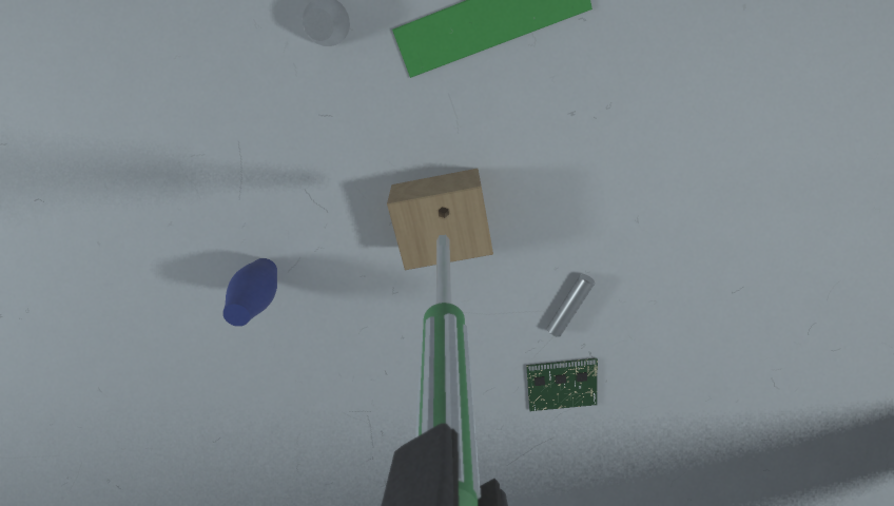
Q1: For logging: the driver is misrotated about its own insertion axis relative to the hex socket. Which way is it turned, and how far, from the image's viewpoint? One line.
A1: counterclockwise 23.9 degrees
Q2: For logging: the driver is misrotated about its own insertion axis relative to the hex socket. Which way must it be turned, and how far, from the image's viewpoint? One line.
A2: clockwise 23.9 degrees
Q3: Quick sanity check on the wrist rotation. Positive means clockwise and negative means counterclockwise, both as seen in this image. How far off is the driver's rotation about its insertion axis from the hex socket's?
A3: -23.9°
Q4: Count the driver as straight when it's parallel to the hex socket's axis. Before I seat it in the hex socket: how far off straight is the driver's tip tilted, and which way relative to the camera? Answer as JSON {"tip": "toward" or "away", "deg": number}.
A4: {"tip": "toward", "deg": 2.1}
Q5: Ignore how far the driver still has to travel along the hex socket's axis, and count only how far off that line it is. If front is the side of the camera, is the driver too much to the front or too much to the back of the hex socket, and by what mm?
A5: Too much to the front, 4.1 mm.
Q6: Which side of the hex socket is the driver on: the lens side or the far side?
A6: the lens side
